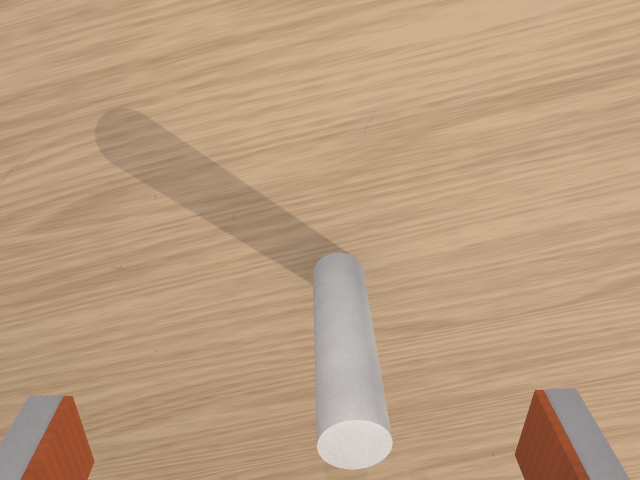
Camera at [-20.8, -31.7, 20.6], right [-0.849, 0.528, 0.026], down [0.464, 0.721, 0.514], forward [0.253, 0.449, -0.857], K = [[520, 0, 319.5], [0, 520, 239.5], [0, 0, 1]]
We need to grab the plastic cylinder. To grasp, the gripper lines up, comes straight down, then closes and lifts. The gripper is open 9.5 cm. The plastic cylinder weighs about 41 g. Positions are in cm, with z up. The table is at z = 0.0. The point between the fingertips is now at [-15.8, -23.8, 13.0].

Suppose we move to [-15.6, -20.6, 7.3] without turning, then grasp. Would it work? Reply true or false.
false

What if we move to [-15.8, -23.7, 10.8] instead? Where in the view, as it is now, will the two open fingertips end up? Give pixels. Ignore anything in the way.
[119, 358] and [493, 354]

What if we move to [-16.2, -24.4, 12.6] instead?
[84, 392] and [523, 386]
